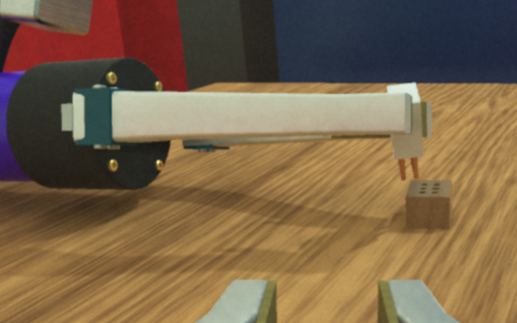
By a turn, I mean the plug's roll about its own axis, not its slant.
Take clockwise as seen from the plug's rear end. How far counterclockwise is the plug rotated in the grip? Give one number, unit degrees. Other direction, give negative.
19.9
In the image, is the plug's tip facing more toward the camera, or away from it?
away
